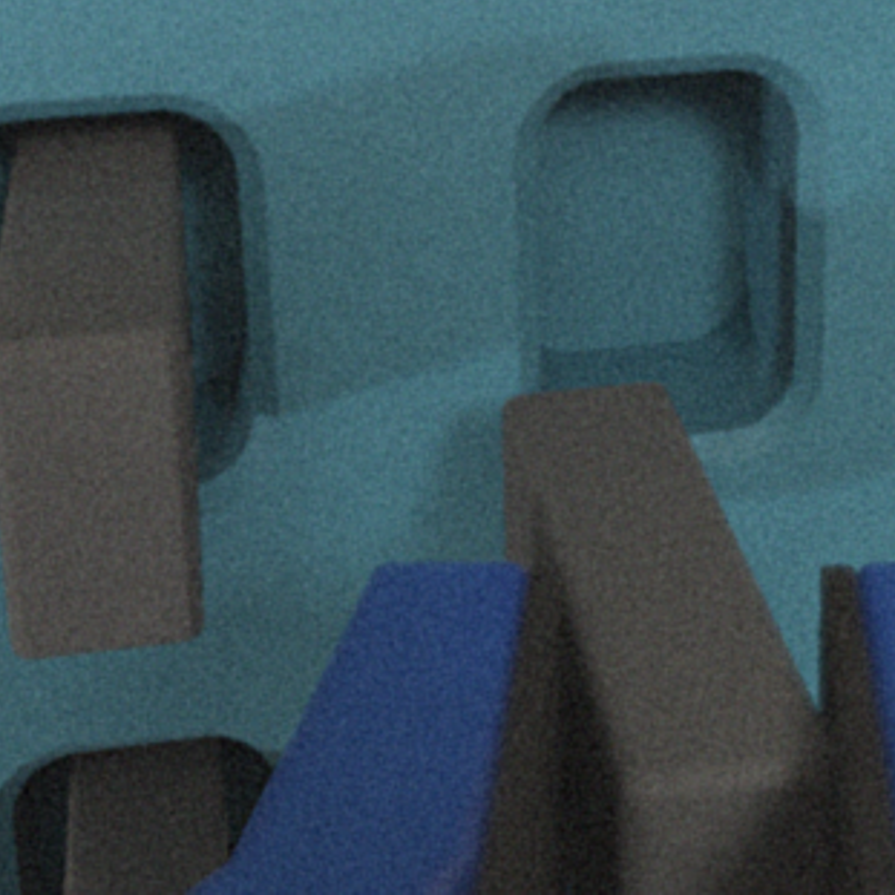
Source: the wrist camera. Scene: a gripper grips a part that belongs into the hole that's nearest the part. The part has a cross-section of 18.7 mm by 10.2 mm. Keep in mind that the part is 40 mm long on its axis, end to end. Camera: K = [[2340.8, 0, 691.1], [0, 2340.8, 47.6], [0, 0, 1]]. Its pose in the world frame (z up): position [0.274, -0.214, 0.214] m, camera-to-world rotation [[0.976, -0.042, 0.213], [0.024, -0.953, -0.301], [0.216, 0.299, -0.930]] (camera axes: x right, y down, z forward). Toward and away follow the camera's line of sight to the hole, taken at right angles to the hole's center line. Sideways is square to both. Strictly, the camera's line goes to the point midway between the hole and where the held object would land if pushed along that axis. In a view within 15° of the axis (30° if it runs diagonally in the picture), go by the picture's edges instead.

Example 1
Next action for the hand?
Move the part 12 mm right and 8 mm towards the camera. Then slide it straight in.

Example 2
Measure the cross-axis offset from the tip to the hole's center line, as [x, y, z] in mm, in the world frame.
[7.7, 11.5, 0.0]

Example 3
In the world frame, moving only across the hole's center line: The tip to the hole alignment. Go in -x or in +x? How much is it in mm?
8 mm +x

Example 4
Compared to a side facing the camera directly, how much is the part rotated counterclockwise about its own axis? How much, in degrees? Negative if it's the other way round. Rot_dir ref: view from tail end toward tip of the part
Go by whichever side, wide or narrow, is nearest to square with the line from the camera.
-16

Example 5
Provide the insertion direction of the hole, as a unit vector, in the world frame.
[0.00, 0.00, -1.00]

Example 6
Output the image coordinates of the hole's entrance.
(673, 269)

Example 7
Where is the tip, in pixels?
(585, 520)

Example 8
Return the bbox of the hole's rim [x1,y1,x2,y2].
[536, 71, 805, 461]

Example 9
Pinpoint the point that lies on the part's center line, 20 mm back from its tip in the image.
(648, 700)

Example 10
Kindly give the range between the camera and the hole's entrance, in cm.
15.4 cm

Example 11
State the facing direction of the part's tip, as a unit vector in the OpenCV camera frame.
[-0.21, -0.30, 0.93]

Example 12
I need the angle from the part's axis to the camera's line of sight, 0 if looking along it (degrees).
30

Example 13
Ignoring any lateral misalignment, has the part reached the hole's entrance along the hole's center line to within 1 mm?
no

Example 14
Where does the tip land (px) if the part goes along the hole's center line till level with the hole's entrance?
(555, 437)
